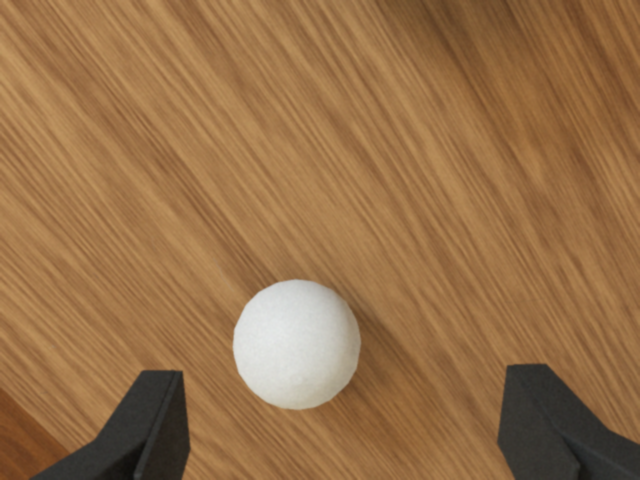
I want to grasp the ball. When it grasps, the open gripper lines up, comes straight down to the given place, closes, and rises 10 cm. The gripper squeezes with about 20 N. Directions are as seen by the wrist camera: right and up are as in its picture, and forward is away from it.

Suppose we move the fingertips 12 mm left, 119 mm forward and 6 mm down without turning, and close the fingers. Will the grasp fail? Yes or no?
No

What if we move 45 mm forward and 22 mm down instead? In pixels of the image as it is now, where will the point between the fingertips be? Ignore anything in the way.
(338, 431)

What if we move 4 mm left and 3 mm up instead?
(326, 391)

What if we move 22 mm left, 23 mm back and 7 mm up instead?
(225, 409)

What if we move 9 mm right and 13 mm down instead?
(388, 466)

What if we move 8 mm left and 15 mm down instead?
(307, 478)

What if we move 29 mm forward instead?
(340, 373)

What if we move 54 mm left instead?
(95, 407)

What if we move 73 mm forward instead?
(335, 342)
